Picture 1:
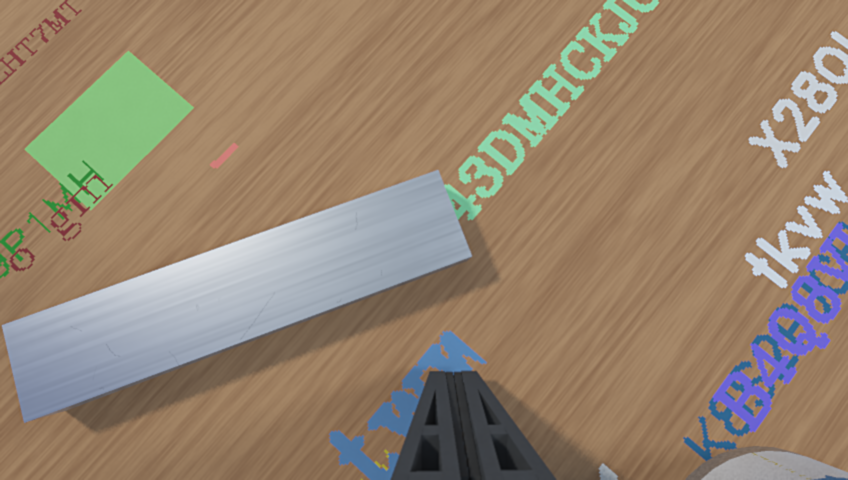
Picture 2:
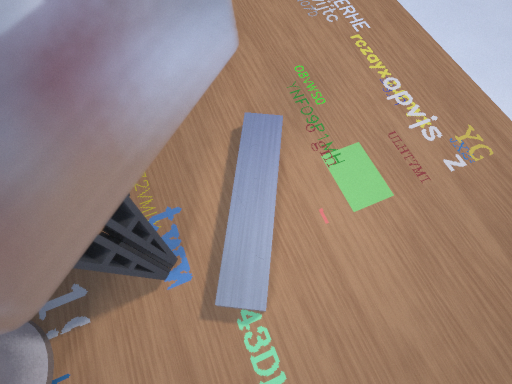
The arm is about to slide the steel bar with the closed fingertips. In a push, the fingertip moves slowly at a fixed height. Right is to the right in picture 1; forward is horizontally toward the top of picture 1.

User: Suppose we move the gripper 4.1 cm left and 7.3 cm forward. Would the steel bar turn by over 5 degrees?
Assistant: Yes.

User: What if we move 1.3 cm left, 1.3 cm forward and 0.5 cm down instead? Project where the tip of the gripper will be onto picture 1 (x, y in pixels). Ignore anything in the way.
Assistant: [408, 349]

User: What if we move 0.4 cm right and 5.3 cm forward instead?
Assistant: [465, 221]

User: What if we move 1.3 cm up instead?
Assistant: [456, 408]
